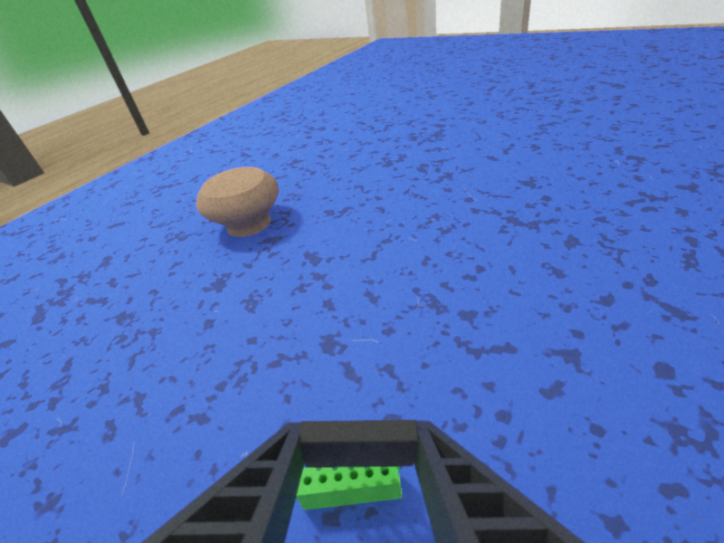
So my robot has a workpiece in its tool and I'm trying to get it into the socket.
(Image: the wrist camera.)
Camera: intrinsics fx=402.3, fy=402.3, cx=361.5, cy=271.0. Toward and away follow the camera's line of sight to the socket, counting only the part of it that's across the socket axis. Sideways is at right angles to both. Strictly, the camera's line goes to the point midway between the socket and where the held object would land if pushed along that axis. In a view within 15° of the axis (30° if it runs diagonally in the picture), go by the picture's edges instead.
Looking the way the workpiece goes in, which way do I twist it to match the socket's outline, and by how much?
Counterclockwise, 2.8°

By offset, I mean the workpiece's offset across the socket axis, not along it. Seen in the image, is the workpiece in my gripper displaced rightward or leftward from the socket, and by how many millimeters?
Rightward, 5 mm

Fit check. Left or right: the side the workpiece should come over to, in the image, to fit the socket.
Left

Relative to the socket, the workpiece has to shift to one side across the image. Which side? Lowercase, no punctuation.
left

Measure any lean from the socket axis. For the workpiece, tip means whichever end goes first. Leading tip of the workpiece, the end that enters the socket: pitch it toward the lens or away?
Toward the lens

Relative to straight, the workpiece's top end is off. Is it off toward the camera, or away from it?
toward

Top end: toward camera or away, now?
toward

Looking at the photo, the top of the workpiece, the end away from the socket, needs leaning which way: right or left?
left
